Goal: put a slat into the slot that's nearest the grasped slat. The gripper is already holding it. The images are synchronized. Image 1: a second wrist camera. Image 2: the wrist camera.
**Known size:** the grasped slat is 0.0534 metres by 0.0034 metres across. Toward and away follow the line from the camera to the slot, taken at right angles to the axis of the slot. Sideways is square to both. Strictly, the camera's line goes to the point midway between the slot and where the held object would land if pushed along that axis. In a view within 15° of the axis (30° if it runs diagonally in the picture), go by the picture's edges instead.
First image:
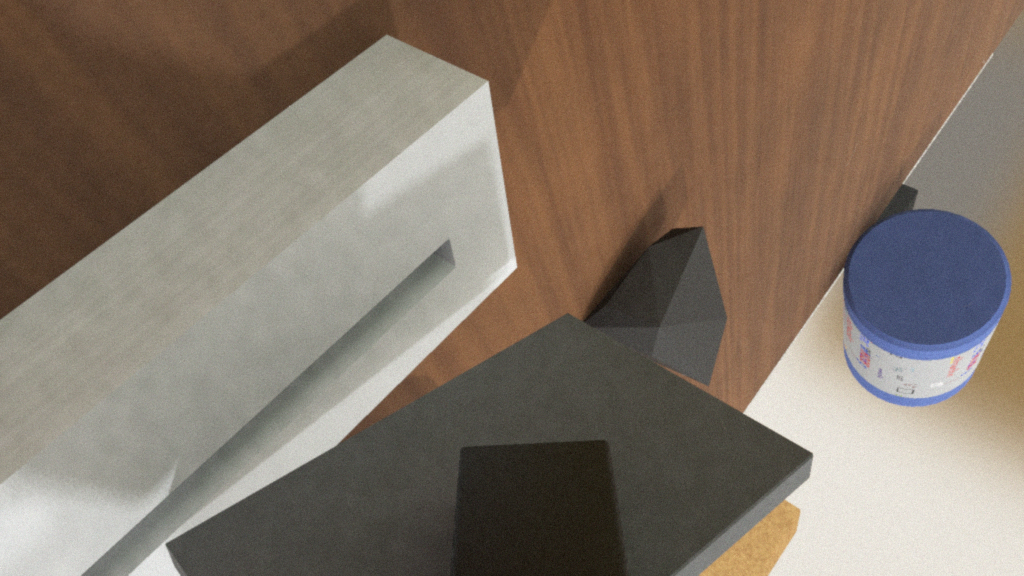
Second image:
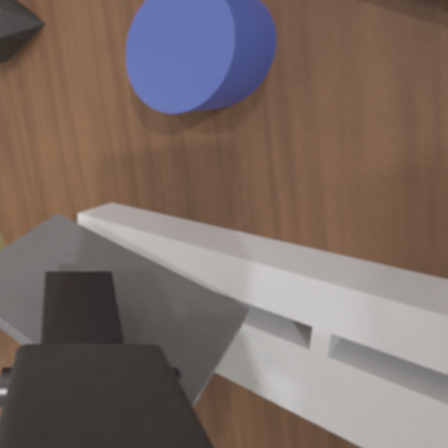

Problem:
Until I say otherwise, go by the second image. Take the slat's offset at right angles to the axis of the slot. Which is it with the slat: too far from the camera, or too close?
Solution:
Too far from the camera, 2.1 mm.
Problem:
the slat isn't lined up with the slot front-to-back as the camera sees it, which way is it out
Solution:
back, away from the camera
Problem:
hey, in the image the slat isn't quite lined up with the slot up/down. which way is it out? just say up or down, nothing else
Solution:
up
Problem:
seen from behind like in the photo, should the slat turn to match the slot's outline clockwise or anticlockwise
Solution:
anticlockwise
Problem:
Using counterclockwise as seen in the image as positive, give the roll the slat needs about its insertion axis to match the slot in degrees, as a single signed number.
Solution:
14
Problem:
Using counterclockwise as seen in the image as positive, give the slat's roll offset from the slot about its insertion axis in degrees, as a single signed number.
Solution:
-14
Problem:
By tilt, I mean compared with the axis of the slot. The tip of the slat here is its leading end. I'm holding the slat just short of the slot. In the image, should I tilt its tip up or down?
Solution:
Down
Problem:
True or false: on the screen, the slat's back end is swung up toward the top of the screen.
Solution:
False
